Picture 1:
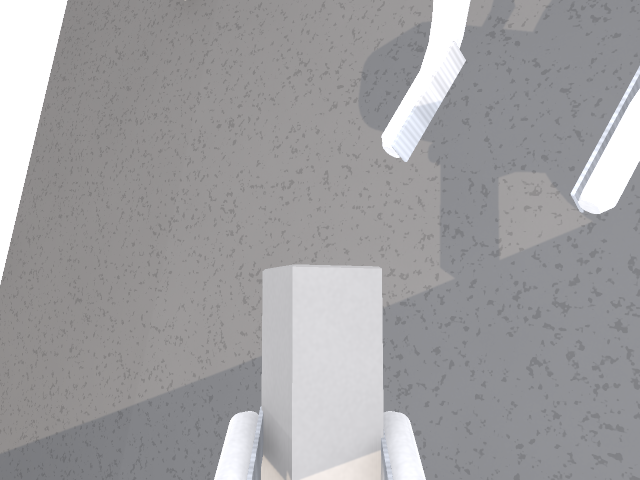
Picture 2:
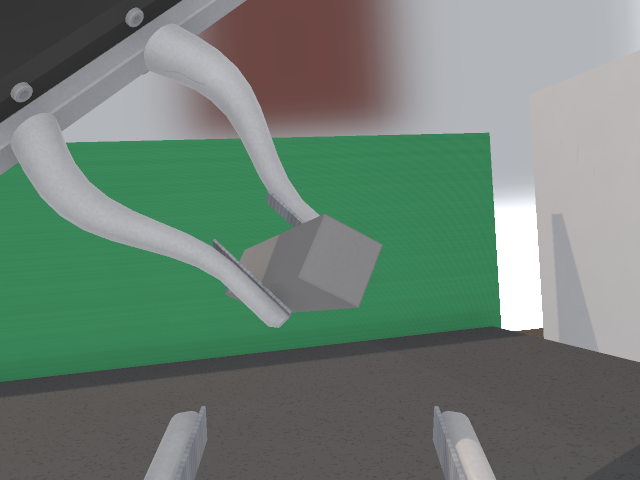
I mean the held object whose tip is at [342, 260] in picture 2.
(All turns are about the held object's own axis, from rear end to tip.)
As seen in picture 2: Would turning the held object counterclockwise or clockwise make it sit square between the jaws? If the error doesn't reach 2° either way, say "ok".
clockwise

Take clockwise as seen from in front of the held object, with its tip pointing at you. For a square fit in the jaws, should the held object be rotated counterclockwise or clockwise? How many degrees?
clockwise, 23°

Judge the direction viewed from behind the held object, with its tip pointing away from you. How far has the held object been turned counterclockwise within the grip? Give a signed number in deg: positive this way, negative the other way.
-23
